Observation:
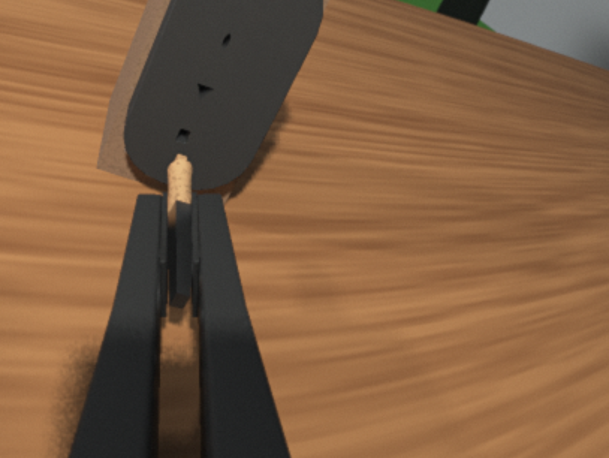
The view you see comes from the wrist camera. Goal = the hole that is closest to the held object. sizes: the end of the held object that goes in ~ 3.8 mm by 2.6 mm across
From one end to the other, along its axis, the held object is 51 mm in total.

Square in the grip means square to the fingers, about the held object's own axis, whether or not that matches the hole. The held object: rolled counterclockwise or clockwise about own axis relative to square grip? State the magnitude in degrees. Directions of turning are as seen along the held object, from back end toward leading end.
Can't tell exactly from this view: somewhere between 30 degrees clockwise and 1 degree counterclockwise. I'd look again from closer, or from another side.

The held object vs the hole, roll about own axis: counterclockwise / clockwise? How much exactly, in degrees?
Can't tell exactly from this view: probably between 28 degrees clockwise and 4 degrees counterclockwise. I'd look again from closer, or from another side.
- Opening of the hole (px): (183, 136)
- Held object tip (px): (179, 160)
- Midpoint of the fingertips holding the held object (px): (179, 220)
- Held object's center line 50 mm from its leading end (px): (179, 298)
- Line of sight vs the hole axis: 33 degrees
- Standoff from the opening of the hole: 12.8 mm
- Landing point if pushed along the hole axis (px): (179, 134)
